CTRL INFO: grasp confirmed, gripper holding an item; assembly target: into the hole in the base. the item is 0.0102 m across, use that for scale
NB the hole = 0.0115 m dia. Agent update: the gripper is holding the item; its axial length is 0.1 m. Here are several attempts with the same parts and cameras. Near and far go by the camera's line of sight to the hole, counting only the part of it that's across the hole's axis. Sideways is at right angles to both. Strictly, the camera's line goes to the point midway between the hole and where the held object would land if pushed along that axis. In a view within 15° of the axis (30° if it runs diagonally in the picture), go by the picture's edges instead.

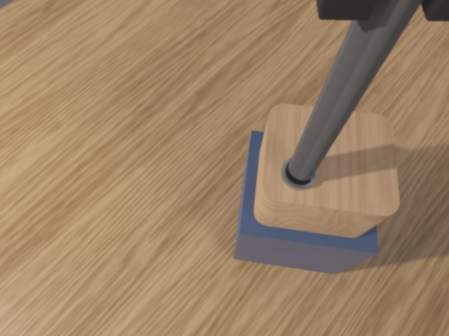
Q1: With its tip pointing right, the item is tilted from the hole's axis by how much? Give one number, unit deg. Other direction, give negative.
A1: 0.0
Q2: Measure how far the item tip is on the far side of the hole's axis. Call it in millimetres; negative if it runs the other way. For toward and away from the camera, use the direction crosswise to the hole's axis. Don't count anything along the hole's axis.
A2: 0.0
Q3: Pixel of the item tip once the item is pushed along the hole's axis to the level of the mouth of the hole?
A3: [299, 171]
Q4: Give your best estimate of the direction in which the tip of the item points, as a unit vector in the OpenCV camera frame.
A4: [0.01, 0.43, 0.90]

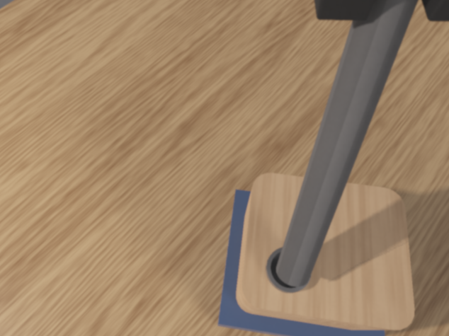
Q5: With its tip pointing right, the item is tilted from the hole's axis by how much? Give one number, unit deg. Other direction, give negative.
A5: -7.0
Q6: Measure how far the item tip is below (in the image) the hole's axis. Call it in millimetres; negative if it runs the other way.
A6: 1.6
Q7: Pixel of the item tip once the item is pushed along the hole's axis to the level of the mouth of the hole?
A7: [290, 274]
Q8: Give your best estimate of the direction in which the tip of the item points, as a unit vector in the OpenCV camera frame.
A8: [-0.11, 0.84, 0.53]

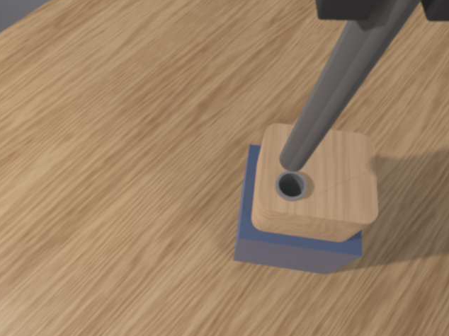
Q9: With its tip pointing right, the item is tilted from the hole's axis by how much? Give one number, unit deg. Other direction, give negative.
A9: -3.2
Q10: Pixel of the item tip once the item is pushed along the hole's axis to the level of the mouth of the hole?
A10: [281, 183]
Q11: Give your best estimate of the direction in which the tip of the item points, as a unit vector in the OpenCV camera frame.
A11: [-0.03, 0.39, 0.92]

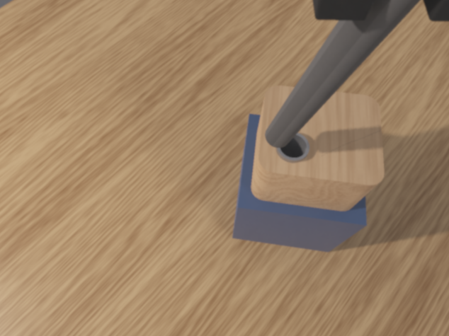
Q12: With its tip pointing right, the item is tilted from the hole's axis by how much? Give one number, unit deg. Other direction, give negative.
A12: -8.9
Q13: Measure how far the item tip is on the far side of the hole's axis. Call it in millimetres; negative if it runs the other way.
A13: -4.7
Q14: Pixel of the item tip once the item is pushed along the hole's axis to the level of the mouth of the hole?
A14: [273, 149]
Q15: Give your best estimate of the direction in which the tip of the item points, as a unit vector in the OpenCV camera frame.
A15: [-0.09, 0.27, 0.96]

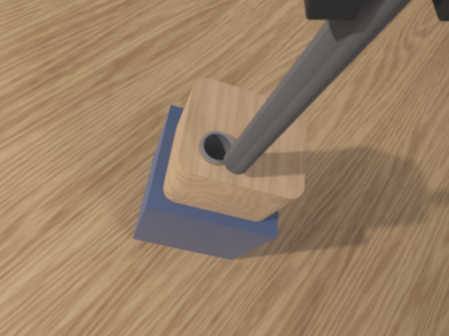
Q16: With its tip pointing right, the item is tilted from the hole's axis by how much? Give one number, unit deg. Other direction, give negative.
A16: 0.0
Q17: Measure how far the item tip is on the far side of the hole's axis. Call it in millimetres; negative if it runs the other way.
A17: -1.9
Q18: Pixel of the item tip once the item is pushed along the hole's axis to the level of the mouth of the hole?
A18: [234, 164]
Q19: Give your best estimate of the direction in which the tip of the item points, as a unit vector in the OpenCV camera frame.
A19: [-0.28, 0.41, 0.87]

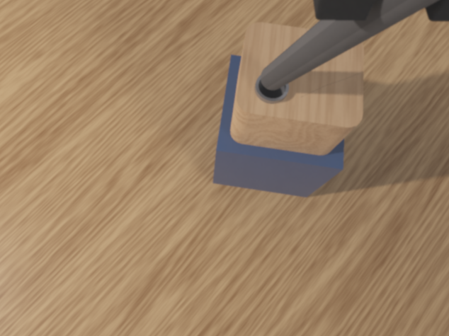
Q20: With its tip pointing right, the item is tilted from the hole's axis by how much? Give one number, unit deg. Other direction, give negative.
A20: -11.5
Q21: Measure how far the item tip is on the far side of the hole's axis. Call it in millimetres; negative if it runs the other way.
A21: 1.1
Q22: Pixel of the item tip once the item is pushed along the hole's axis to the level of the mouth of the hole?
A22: [270, 83]
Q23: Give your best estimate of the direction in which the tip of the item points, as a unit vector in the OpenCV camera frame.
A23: [-0.11, -0.04, 0.99]

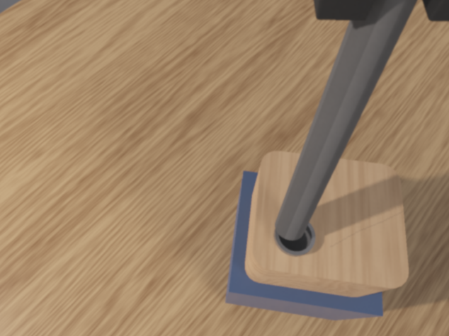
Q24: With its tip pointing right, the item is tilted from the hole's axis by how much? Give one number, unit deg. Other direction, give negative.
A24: -5.3
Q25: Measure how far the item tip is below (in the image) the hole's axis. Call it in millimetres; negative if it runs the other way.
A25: -2.1
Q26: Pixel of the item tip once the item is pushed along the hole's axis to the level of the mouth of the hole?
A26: [288, 228]
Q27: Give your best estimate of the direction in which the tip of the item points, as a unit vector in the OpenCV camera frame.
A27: [-0.08, 0.70, 0.71]

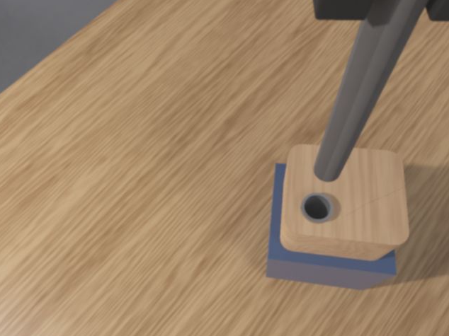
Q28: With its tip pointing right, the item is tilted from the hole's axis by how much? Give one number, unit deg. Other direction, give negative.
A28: 0.0
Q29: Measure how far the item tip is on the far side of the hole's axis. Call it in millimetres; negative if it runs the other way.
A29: 4.2
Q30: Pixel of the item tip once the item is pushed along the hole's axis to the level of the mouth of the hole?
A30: [315, 197]
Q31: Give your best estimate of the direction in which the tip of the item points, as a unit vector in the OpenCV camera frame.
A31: [0.12, 0.44, 0.89]
